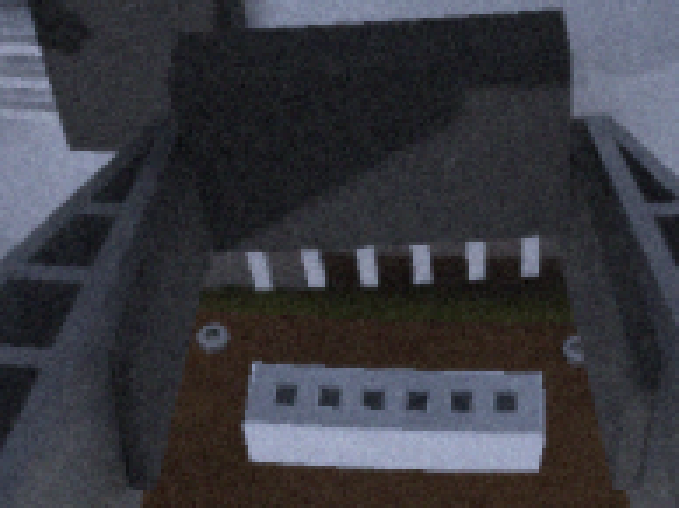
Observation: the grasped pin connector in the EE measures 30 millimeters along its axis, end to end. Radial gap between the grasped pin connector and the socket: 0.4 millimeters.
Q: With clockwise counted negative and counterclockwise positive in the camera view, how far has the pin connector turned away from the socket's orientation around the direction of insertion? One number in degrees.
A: +3°

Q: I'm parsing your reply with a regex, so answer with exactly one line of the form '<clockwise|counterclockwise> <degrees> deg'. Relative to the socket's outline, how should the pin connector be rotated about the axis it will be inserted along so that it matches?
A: clockwise 3 deg

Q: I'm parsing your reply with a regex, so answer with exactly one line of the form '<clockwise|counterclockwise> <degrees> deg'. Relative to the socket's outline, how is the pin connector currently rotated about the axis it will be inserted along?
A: counterclockwise 3 deg

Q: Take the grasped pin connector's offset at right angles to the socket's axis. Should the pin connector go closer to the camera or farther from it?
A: Farther

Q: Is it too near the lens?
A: Yes

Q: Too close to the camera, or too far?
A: Too close.

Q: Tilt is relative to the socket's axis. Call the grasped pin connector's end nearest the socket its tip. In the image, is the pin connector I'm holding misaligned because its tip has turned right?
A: Yes

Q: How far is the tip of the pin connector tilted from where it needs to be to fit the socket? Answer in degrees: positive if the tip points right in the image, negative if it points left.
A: +4°
